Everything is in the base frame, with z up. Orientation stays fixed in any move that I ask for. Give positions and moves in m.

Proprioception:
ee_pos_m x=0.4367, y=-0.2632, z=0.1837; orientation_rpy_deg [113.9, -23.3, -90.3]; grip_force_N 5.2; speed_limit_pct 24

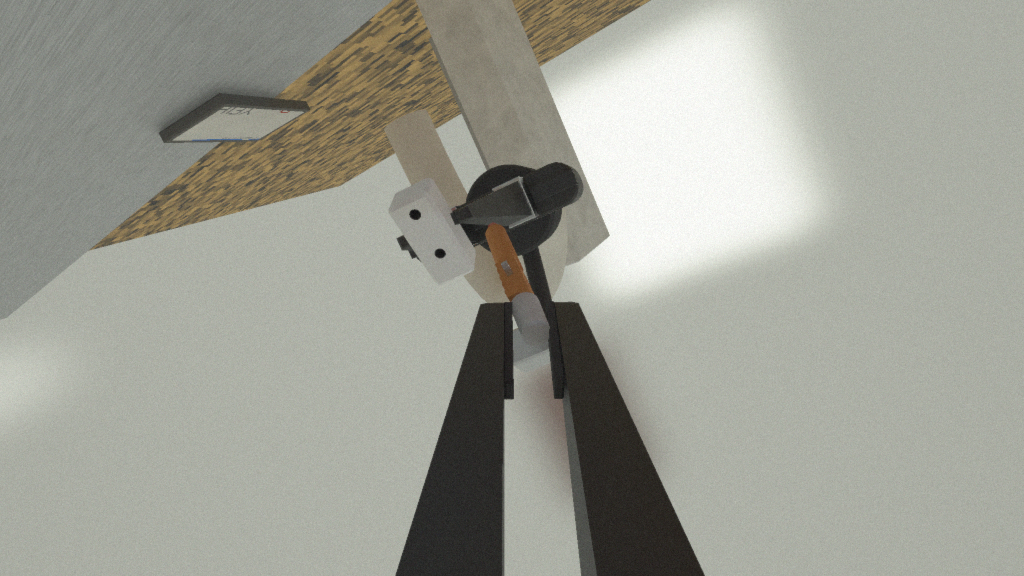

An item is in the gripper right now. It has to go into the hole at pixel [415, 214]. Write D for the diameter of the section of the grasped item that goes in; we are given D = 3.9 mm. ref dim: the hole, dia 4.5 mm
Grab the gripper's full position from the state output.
x=0.4367, y=-0.2632, z=0.1837

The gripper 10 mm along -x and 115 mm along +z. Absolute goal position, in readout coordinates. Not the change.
x=0.4267, y=-0.2632, z=0.2987
